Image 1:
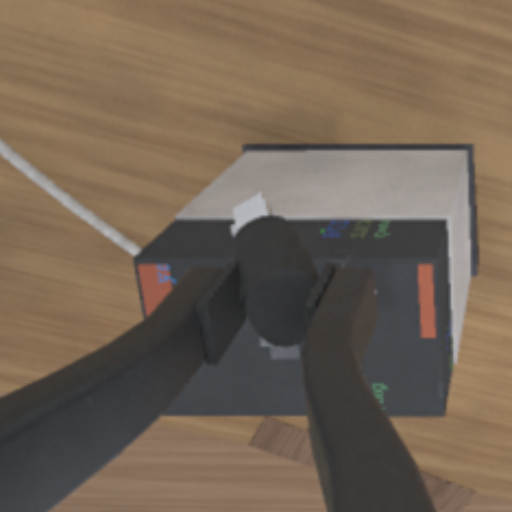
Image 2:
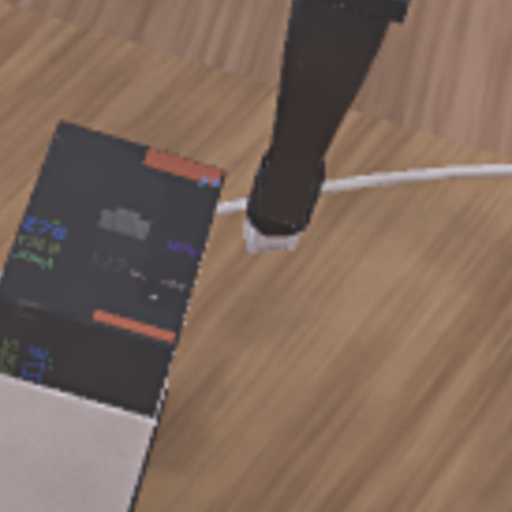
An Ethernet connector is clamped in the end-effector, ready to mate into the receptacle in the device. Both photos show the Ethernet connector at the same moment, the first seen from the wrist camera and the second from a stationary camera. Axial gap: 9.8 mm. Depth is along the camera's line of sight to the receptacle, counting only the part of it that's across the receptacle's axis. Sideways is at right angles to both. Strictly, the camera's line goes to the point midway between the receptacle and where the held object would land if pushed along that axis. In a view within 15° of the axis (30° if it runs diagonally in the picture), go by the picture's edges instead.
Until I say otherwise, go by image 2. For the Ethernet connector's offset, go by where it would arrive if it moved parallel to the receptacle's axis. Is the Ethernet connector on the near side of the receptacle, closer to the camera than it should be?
Yes
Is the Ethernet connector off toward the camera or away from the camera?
toward the camera
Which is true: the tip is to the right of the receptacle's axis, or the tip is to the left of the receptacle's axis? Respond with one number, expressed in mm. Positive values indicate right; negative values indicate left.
34.6
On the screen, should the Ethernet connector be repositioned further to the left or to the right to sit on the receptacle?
It should be repositioned further to the left.
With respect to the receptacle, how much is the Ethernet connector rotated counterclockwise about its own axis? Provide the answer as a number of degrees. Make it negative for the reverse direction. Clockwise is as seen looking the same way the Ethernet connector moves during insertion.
23
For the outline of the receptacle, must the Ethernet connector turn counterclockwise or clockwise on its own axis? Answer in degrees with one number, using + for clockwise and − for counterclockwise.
23
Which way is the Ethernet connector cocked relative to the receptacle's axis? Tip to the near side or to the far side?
far side
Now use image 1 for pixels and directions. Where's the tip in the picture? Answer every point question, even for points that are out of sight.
(260, 221)
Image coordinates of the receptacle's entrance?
(283, 336)
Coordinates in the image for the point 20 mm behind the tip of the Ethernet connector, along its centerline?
(272, 260)
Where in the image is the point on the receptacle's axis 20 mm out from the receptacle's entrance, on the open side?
(254, 387)
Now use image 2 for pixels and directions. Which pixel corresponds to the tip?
(269, 239)
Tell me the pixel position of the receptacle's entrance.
(124, 224)
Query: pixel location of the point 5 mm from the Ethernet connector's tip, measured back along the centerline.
(272, 230)
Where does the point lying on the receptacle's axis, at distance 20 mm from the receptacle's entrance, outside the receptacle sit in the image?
(142, 161)
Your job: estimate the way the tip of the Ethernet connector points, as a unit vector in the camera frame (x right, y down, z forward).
[-0.21, 0.40, 0.89]
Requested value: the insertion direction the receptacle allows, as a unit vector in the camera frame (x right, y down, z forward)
[-0.29, 0.73, 0.61]
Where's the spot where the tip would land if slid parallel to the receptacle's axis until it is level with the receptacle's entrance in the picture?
(259, 269)
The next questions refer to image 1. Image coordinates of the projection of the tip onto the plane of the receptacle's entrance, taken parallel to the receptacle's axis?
(274, 204)
